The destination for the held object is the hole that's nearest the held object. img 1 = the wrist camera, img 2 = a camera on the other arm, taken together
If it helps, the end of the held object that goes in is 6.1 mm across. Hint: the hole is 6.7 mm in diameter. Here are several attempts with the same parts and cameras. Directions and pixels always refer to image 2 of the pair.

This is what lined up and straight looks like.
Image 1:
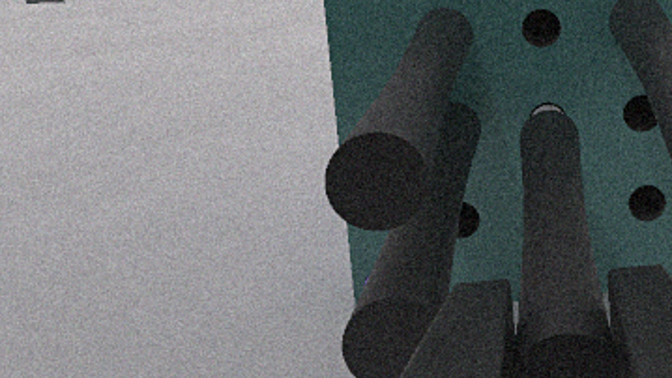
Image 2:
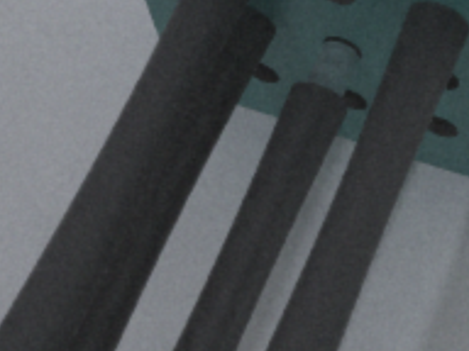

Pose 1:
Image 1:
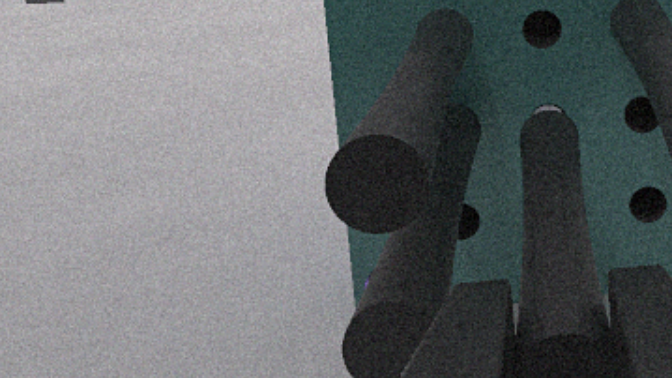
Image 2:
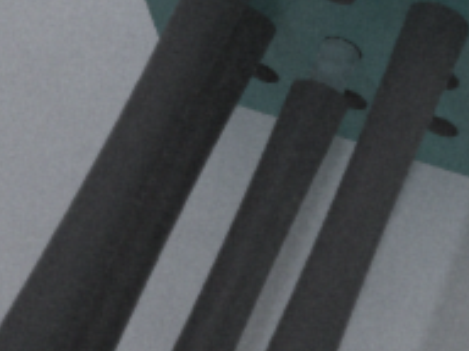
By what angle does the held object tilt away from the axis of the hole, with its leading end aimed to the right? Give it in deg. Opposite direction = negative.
0.0
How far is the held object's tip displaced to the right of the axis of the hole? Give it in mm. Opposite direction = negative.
-0.1
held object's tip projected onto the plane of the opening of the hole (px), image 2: [342, 48]

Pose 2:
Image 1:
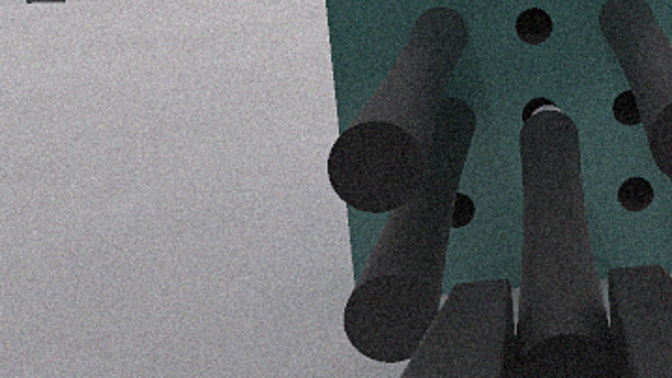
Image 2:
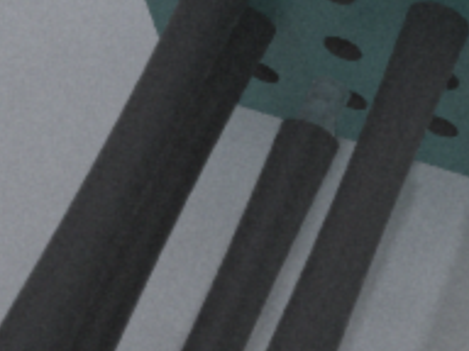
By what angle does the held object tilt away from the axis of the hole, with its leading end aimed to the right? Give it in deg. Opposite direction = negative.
0.0
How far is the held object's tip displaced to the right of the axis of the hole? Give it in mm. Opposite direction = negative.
1.0
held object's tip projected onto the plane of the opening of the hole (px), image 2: [349, 48]

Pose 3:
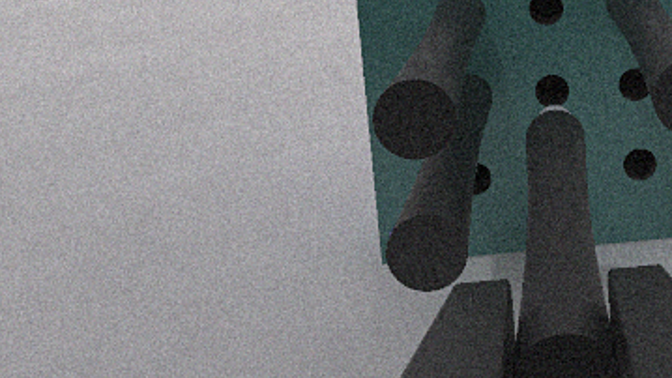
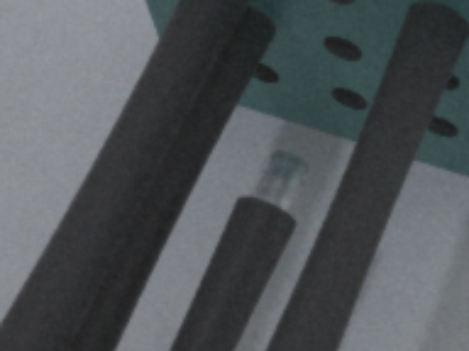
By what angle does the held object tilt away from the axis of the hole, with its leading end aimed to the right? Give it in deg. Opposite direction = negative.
0.7
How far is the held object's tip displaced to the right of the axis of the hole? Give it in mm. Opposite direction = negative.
0.0
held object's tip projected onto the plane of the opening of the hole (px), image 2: [342, 48]

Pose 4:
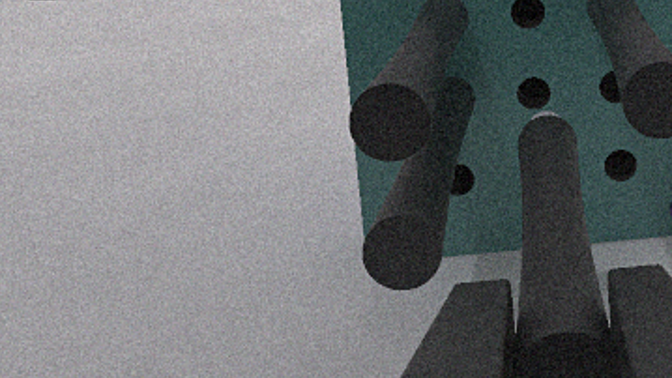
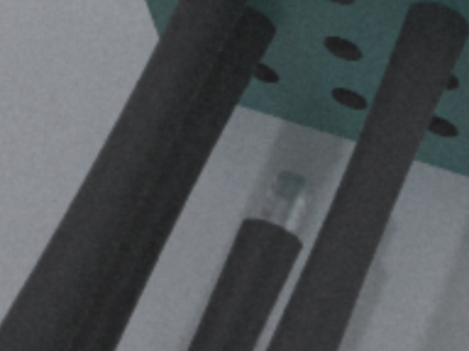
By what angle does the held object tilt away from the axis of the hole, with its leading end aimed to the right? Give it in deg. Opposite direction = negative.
-0.1
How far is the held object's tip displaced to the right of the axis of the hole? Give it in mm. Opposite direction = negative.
1.9
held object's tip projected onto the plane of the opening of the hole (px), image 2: [354, 51]
